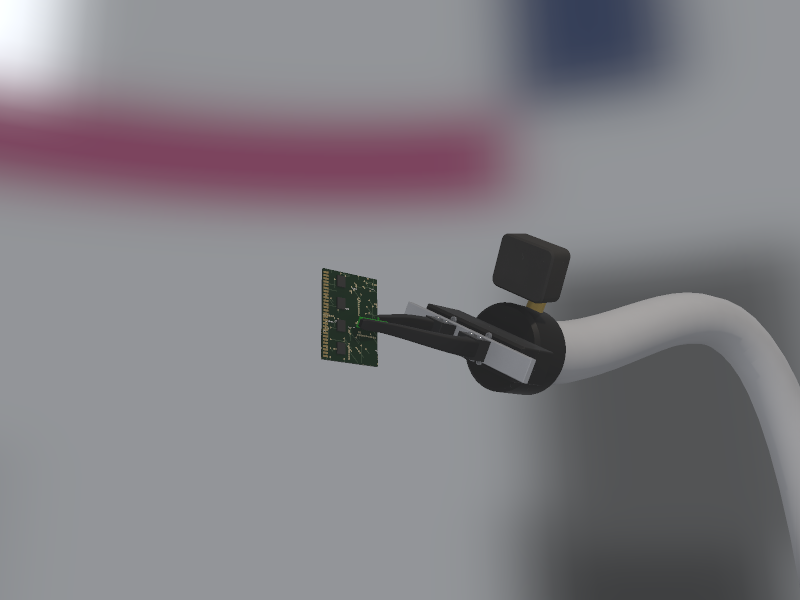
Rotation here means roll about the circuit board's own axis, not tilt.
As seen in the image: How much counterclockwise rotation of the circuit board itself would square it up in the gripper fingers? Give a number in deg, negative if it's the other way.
-30.4
